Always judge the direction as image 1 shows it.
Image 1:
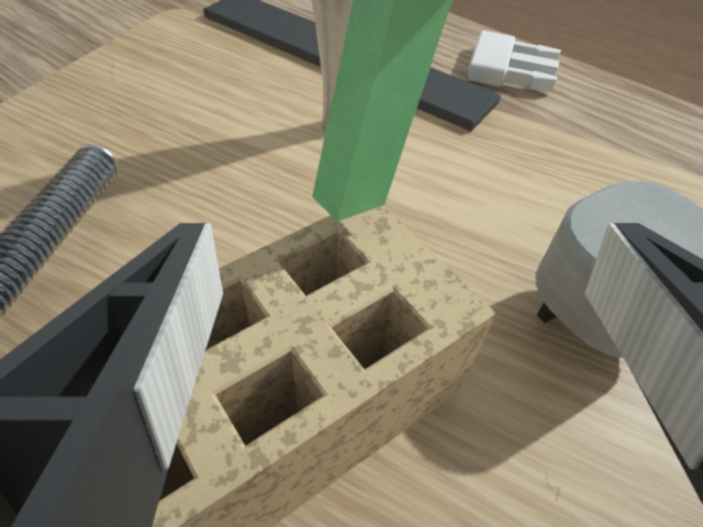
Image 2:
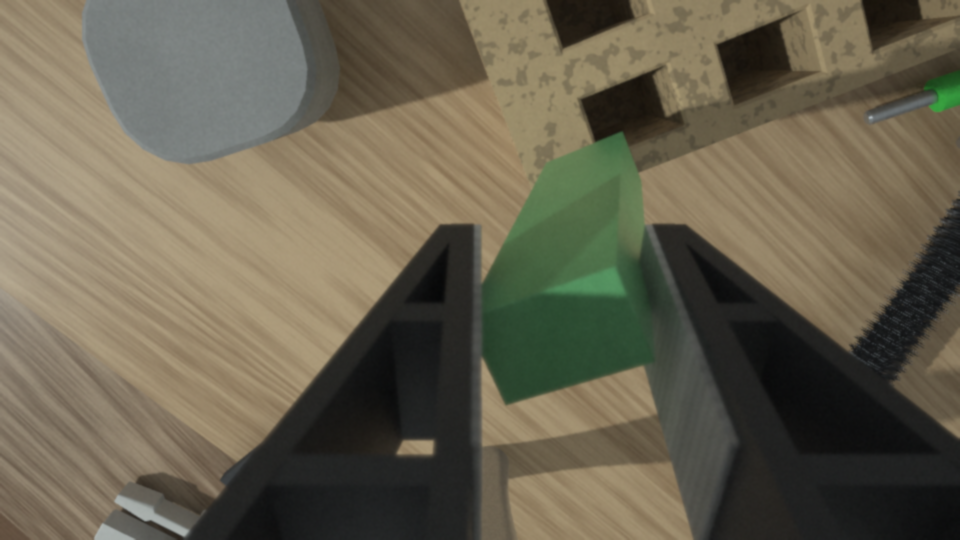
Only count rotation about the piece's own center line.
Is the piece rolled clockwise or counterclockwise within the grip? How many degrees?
25 degrees counterclockwise
